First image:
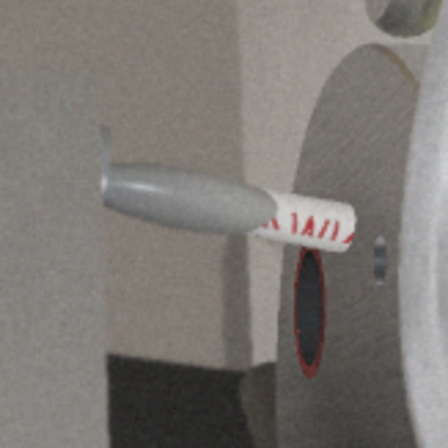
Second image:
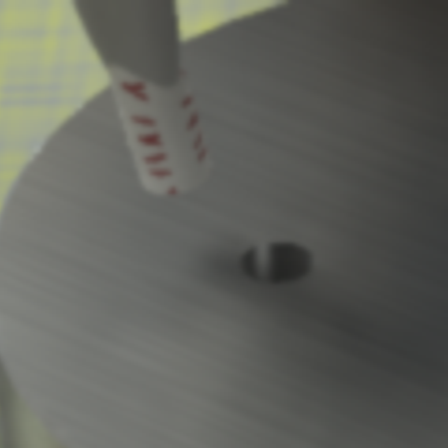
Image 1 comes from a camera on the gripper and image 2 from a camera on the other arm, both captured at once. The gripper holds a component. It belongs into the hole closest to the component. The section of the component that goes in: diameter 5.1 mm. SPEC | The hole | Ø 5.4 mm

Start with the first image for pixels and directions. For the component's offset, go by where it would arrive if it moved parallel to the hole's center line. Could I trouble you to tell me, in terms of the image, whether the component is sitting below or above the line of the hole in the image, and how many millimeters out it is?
Above, 3.2 mm

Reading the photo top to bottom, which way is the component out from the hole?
Toward the top

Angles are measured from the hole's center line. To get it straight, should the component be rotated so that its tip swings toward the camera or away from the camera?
Toward the camera

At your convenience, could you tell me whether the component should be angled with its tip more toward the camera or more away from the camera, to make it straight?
Toward

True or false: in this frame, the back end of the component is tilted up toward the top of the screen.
True

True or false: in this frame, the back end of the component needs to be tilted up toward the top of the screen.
False

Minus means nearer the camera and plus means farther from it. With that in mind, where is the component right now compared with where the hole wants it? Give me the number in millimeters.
-6.7 mm

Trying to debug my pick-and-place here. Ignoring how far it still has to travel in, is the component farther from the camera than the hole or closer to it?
Closer

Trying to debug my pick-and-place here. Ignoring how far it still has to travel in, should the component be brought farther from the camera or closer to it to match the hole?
Farther
